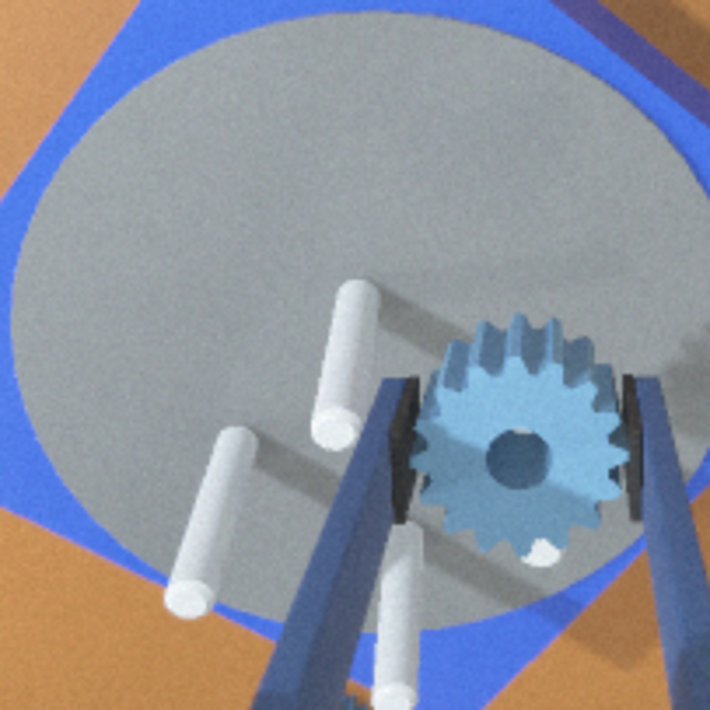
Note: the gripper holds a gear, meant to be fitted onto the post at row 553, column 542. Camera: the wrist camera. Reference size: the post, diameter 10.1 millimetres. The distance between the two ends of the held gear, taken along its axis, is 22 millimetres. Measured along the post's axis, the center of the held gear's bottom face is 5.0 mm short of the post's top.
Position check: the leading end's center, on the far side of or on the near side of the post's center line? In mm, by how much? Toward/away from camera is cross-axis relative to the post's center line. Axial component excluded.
Near side, 41.2 mm
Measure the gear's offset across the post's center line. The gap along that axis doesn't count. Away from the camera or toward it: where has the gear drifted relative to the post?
Toward it
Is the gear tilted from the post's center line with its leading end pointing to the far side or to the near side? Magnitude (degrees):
Far side, 11 degrees
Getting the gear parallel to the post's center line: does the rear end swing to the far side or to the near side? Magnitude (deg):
Far side, 11 degrees
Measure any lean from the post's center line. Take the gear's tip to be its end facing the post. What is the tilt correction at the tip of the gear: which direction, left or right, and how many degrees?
Left, 4°
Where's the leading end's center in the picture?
(522,404)
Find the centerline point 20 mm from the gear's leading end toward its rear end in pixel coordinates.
(519,454)
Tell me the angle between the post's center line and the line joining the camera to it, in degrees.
43 degrees
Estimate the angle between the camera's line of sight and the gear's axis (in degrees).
25 degrees
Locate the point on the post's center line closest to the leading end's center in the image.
(544,571)
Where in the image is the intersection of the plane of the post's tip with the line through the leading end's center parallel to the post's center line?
(521,389)
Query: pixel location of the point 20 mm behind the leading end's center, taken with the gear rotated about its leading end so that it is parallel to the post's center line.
(530,473)
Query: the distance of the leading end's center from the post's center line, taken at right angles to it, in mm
41.2 mm
